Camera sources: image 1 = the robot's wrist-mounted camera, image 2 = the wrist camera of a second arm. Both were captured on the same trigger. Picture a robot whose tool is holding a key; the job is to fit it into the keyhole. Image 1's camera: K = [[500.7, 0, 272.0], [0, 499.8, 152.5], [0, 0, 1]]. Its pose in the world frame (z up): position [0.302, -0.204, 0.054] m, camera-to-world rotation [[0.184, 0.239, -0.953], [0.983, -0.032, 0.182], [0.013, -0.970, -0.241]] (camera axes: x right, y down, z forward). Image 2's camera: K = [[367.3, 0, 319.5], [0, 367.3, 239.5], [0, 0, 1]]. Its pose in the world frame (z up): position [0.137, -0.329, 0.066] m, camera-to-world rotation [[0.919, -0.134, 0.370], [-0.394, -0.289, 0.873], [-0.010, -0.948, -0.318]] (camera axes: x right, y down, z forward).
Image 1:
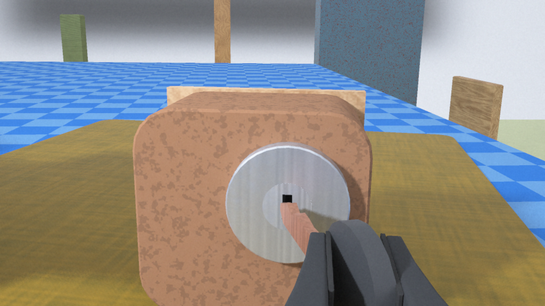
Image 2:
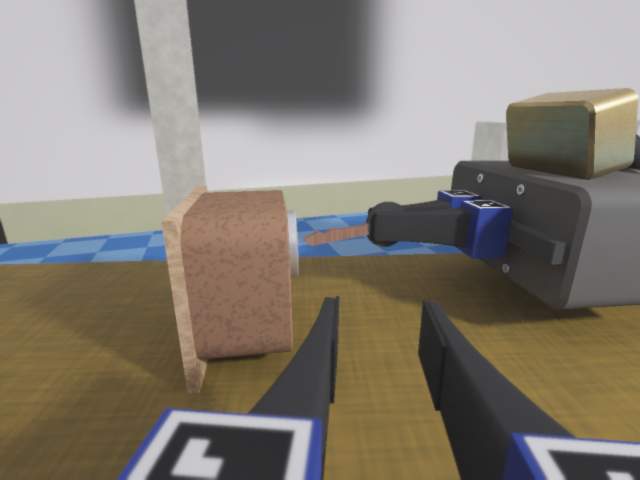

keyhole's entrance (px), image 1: [287, 207]
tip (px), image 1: [284, 206]
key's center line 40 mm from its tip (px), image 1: [344, 283]
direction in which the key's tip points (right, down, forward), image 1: [-0.22, -0.21, 0.95]
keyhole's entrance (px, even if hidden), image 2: [295, 243]
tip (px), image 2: [304, 239]
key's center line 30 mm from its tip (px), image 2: [361, 229]
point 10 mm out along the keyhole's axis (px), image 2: [317, 242]
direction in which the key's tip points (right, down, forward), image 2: [-0.91, 0.17, -0.39]
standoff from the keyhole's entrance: 4.0 mm
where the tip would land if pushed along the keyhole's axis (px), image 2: [295, 240]
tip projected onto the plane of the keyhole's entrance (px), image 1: [285, 200]

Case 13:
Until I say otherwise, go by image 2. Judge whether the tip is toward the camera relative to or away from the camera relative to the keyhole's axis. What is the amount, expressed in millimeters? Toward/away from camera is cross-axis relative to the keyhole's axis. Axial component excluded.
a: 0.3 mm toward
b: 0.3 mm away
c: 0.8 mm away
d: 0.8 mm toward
d

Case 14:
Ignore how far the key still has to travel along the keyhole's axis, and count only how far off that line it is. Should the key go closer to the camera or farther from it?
Farther

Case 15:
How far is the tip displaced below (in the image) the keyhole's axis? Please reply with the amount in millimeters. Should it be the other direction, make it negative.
-1.4

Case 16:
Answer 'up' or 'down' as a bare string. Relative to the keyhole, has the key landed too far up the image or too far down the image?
up

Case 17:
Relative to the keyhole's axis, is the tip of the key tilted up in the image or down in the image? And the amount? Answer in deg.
down, 7.3°

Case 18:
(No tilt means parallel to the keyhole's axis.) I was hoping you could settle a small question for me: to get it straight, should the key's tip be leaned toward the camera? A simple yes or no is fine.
No

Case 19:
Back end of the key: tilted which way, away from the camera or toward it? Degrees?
Away from the camera, 15.9°
